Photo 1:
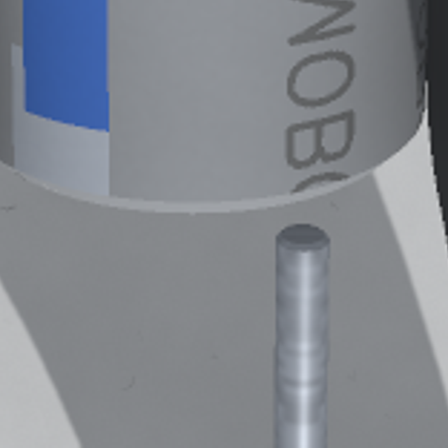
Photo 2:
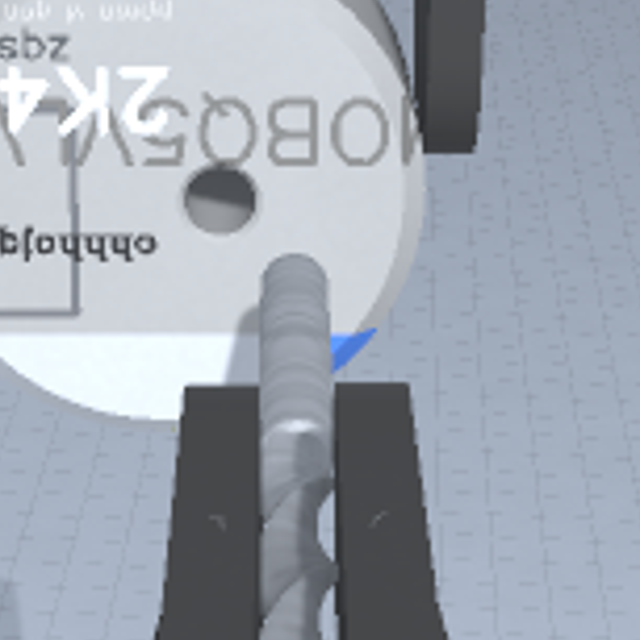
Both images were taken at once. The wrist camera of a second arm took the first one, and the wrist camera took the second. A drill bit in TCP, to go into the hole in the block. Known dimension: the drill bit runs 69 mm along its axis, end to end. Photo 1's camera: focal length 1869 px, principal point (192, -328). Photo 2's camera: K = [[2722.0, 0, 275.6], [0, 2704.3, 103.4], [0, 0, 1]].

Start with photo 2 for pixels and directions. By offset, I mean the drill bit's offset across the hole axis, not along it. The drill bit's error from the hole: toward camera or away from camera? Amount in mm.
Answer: Away from camera, 1.9 mm.

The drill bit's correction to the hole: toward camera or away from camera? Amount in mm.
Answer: Toward camera, 1.9 mm.

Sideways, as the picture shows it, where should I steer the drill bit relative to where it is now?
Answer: Further left

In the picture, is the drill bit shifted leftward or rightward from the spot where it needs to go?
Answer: It's shifted rightward.
